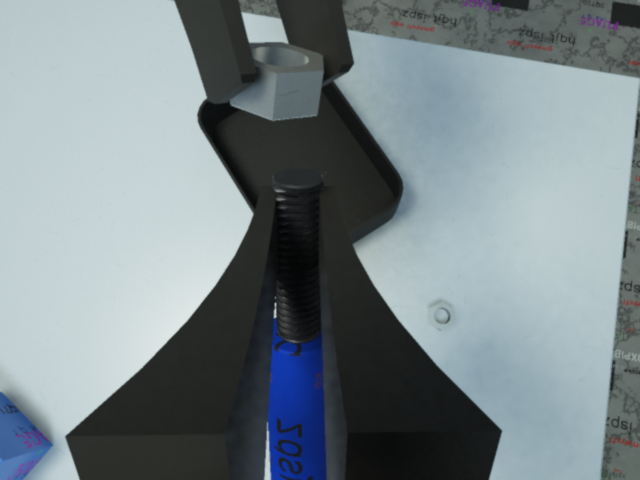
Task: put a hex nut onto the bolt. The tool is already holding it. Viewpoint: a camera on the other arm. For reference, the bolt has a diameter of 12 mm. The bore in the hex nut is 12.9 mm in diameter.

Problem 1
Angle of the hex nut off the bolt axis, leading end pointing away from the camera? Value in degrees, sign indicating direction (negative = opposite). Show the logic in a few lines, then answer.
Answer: If it were straight, the hex nut would be seen about 77° from end-on
It's seen about 68° from end-on
Its tail end leans 77 - 68 = 9° toward the camera, so its leading end points away from the camera
Final answer: 9

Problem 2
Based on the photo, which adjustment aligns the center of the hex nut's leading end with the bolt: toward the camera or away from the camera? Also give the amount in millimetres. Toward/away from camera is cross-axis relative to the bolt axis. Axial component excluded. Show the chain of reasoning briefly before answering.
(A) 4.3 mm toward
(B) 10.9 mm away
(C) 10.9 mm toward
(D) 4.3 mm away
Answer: Leading end at (275,101), bolt at (297,176)
Gap along the axis ≈ 14.2 mm
Pushed straight on, it lands at (276,160)
Its miss has a component of 16.1 px away from the camera
Scale that way ≈ 1.48 px/mm
Offset = 16.1 / 1.48 = 10.9 mm
Final answer: C

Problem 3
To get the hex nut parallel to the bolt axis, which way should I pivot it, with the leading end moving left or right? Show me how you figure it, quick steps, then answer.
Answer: Leading end at (275,101)
10 mm back along its center line: (279,57)
If it were straight, that would be at (274,55)
The difference has a component of 5.3 px right
At about 4.6 px/mm, that's 5.3 / 4.6 = 1.2 mm
Its tail end leans asin(1.2 / 10) = 7° that way, so its leading end points left
Final answer: right
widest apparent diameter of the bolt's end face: 51 px
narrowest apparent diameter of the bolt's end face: 18 px
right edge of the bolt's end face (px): (323,176)
